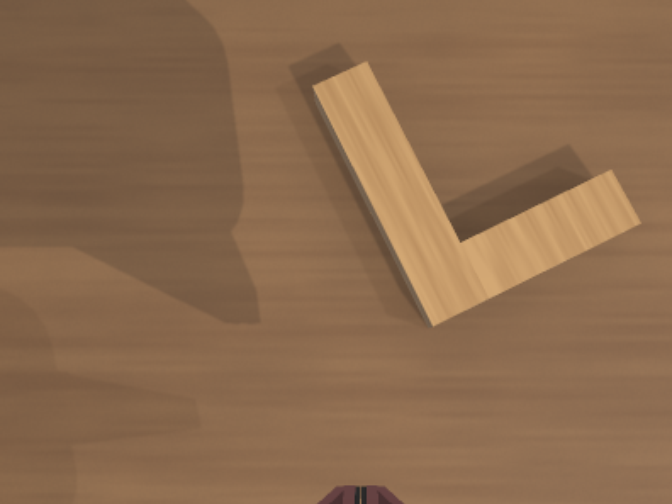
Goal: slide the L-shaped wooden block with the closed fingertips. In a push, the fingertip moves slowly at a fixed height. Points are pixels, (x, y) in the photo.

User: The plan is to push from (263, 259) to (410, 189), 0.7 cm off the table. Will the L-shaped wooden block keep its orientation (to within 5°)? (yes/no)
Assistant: no
